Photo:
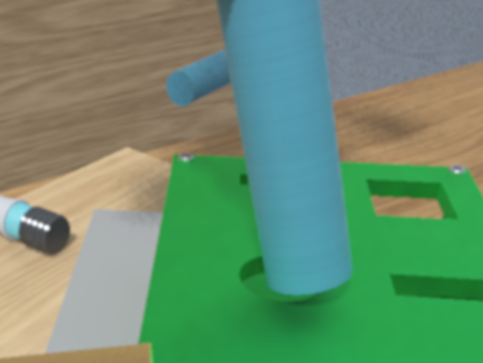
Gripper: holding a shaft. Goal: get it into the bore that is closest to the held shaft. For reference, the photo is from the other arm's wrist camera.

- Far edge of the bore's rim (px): [284, 255]
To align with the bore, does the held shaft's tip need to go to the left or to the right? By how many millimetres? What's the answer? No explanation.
Left, 8.5 mm
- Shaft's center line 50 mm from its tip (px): [284, 111]
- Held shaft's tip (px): [309, 275]
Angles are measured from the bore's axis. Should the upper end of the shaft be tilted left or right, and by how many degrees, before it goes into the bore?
Right, 17 degrees
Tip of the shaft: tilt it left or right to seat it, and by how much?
Left by 17°
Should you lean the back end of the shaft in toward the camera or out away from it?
toward
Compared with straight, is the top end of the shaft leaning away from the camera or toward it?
Away
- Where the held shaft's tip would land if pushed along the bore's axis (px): [306, 291]
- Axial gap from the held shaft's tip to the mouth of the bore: 6.2 mm
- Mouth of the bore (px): [280, 277]
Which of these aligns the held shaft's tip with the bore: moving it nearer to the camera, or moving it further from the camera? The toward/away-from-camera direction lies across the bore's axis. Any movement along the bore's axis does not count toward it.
Further
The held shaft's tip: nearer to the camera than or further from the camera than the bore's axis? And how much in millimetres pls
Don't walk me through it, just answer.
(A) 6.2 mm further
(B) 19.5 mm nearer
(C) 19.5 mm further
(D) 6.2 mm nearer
D
